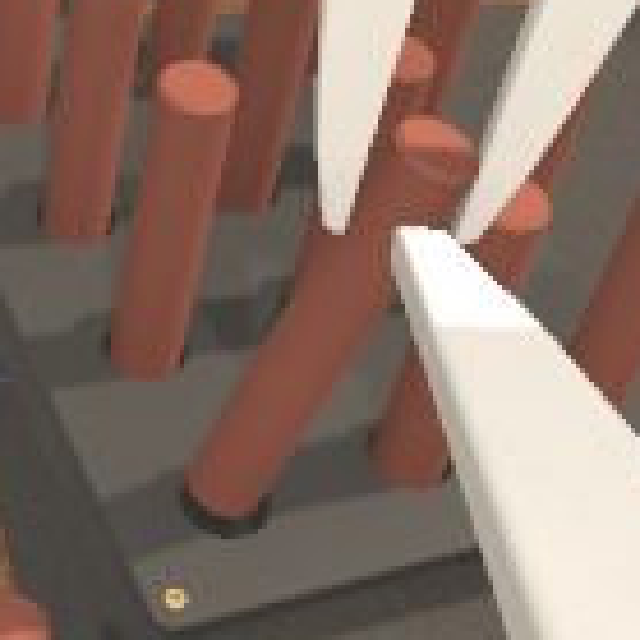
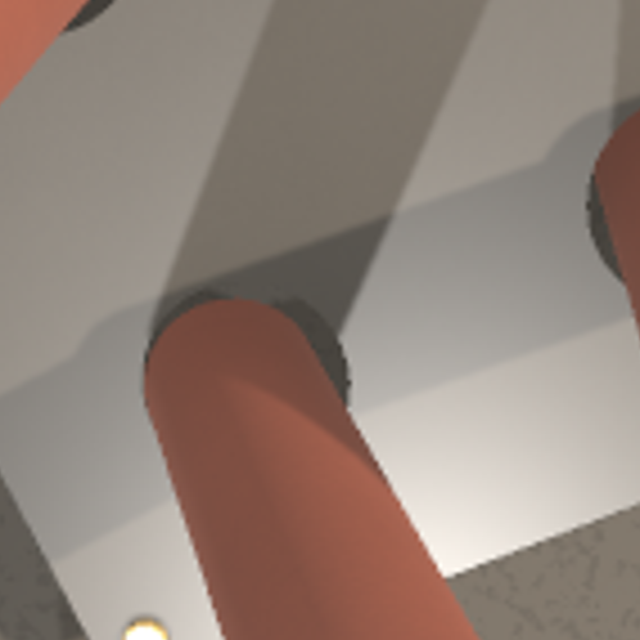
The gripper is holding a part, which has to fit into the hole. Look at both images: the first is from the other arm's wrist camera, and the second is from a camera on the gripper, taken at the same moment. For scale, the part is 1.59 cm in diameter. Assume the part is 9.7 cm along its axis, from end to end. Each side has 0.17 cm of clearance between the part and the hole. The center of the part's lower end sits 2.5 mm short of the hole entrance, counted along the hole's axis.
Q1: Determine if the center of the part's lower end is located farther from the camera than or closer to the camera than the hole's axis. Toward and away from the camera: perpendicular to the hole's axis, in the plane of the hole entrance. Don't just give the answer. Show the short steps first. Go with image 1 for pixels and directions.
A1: Image 1: leading end at [221, 488], hole at [225, 500]
Image 2: leading end at [230, 381], hole at [246, 385]
Let g be the gap along the axis, d the offset away from image 1's camera, and s the offset to the right in image 1
s ≈ -1.4 mm
In image 1 it looks 2.2 mm out along the axis: 0.63 g + 0.78 d = 2.2
In image 2 it looks 0.0 mm out along the axis: 0.31 g - 0.95 d - 0.01 s = 0.0
Solving: g = 2.5 mm, d = 0.8 mm
=> farther

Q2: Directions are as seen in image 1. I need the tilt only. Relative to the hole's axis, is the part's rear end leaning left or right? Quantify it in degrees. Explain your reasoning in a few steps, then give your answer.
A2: Leading end at [221, 488]
50 mm back along its center line: [321, 330]
If it were straight, that would be at [267, 320]
The difference has a component of 55.6 px right
At about 5.47 px/mm, that's 55.6 / 5.47 = 10.2 mm
Its rear end leans asin(10.2 / 50) = 12° that way, so its leading end points left
=> 12° right
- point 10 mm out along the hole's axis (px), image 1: [233, 470]
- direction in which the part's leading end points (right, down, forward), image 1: [-0.33, 0.66, 0.68]
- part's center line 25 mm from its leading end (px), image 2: [271, 473]
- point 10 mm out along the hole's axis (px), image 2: [238, 420]
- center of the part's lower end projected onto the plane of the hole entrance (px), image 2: [232, 373]
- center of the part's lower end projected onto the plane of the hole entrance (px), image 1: [219, 495]

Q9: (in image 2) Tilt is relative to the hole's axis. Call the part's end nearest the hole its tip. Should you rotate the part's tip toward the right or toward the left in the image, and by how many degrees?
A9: Toward the right, 12°
